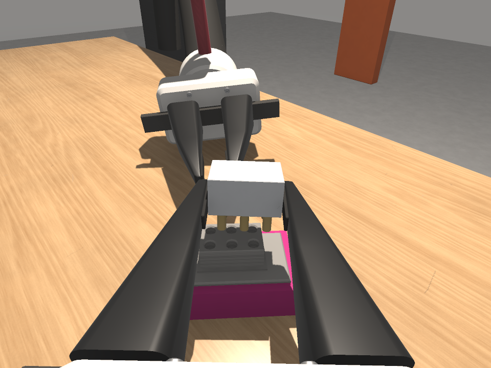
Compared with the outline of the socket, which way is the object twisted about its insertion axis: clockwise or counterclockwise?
It's twisted clockwise.

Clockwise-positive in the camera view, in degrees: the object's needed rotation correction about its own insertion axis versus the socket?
-4°

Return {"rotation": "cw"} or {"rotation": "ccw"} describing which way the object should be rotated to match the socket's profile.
{"rotation": "ccw"}

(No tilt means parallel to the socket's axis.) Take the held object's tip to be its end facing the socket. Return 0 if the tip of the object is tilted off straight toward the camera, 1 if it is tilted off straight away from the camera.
0

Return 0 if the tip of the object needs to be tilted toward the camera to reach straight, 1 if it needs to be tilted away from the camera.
1

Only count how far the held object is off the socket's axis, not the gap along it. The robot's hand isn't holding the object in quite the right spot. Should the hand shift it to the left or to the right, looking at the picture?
It should shift it to the left.

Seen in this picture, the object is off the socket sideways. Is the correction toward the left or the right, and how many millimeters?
Toward the left, 7.1 mm

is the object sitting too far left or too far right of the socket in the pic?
too far right
